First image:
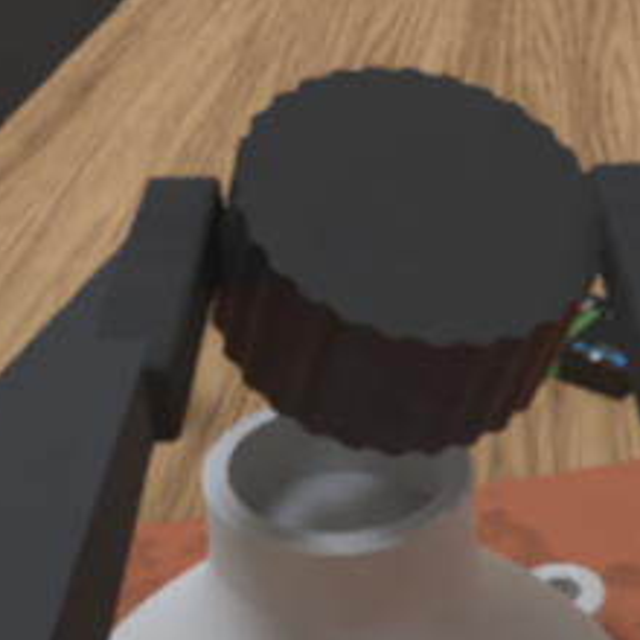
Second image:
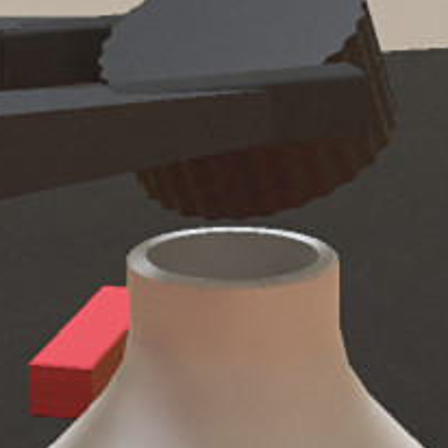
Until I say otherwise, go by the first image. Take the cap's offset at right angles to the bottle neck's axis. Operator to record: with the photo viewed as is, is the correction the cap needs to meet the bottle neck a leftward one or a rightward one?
Leftward
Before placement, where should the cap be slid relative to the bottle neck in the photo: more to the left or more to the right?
It should be slid more to the left.
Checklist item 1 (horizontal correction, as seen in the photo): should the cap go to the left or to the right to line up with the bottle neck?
Left
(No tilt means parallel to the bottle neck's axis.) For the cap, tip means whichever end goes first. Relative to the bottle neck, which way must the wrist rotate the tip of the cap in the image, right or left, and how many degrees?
Right, 13 degrees
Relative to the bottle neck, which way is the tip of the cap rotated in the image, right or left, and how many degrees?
Left, 13 degrees
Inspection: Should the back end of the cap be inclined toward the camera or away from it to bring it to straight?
The back end should be inclined 21° away from the camera.
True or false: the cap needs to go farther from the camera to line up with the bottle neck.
False
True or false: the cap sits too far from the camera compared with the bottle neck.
True
